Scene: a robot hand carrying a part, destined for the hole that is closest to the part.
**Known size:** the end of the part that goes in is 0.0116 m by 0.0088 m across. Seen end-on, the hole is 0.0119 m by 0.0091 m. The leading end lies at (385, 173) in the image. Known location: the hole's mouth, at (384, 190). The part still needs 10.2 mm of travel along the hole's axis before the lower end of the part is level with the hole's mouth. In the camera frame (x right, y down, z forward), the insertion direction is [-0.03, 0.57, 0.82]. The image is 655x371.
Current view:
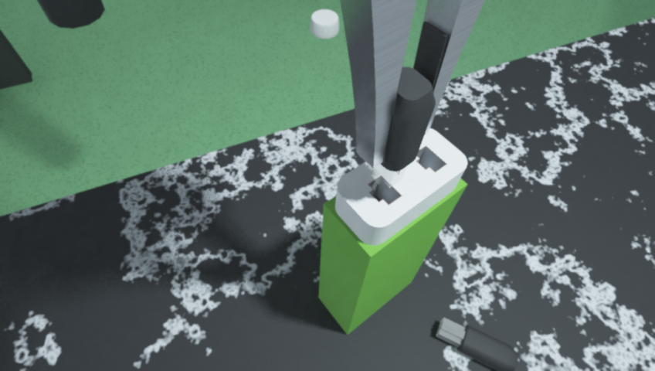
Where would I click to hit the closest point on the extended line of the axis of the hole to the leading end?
(388, 175)
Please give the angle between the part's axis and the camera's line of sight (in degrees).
32.4
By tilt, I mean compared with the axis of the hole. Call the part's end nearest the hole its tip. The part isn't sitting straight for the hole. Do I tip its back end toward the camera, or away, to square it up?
Away
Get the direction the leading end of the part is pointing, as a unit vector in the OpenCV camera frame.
[0.00, 0.51, 0.86]
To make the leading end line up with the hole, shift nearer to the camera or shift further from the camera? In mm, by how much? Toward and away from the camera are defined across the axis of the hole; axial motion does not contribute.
0.6 mm nearer
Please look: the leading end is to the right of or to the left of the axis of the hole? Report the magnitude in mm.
1.4 mm left
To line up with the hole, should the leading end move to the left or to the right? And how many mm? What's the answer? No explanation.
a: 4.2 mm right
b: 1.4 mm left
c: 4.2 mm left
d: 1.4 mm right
d
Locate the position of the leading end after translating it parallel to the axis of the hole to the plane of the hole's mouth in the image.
(381, 187)
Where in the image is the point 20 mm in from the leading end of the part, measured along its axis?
(393, 142)
